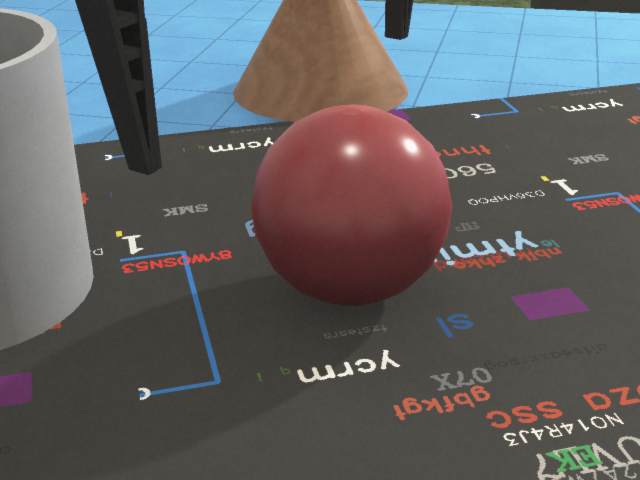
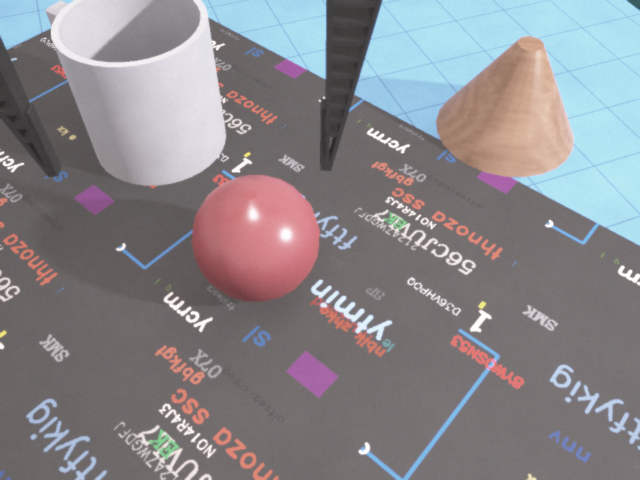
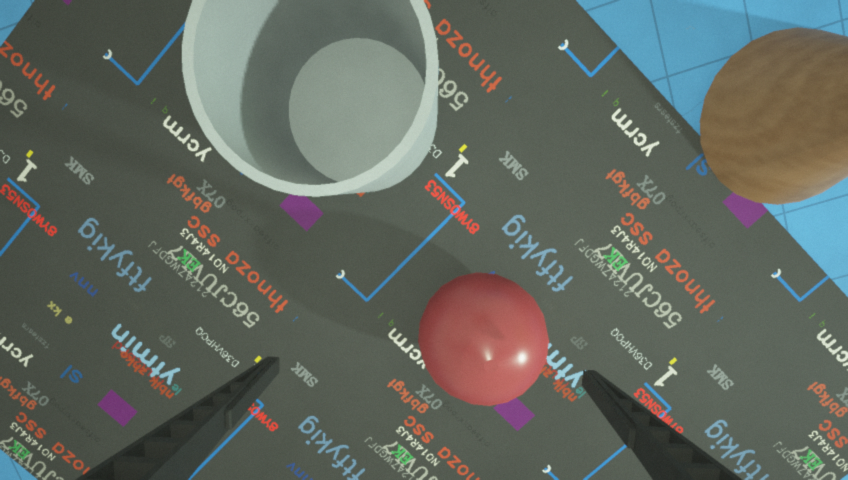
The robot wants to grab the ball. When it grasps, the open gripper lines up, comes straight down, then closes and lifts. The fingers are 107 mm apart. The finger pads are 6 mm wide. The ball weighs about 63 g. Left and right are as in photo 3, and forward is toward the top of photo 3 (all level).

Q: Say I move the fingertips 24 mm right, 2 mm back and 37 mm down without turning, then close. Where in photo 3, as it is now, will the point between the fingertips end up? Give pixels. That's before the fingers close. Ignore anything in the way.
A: [483, 335]

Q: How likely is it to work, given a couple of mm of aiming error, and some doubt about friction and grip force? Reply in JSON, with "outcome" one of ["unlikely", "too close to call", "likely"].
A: {"outcome": "likely"}
